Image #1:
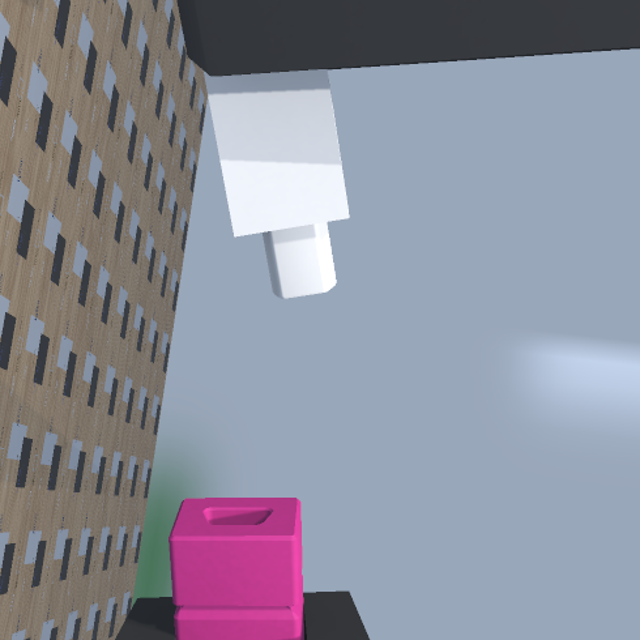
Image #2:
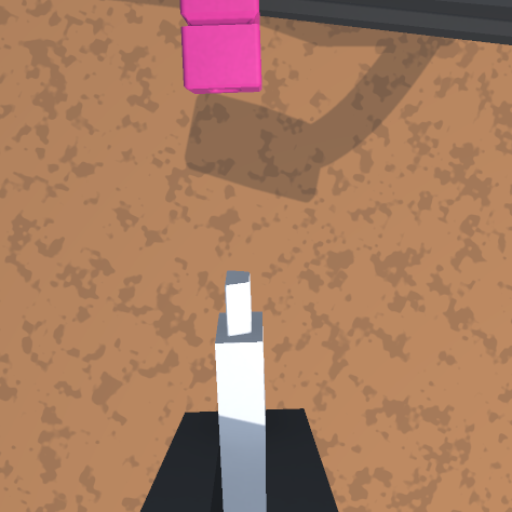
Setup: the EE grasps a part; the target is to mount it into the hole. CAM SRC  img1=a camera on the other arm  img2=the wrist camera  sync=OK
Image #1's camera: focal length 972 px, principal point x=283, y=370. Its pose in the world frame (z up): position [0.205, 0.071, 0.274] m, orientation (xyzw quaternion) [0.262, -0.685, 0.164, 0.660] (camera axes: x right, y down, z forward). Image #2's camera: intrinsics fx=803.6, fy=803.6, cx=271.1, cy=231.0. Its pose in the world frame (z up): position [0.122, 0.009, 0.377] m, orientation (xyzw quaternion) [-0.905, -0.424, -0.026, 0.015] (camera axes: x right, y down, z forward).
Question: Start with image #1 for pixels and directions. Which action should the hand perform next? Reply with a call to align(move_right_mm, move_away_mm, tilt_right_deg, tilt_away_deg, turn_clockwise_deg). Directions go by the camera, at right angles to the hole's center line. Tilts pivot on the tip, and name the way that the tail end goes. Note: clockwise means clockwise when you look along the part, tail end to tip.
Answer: align(-8.1, 1.7, 8, -1, 0)
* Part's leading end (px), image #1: x=304, y=292
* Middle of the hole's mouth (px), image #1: x=236, y=516
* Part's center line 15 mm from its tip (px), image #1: x=279, y=145
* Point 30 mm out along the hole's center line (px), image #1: x=224, y=250
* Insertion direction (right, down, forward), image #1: [0.03, 0.96, 0.29]
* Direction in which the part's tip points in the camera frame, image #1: [0.17, 0.95, 0.28]
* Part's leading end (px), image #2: x=237, y=277
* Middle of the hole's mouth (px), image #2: x=225, y=90
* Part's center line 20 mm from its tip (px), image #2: x=243, y=409
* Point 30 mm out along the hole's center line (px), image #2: x=233, y=296
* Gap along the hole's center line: 25.7 mm
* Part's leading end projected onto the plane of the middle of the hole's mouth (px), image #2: x=230, y=86
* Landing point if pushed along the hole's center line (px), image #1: x=309, y=520
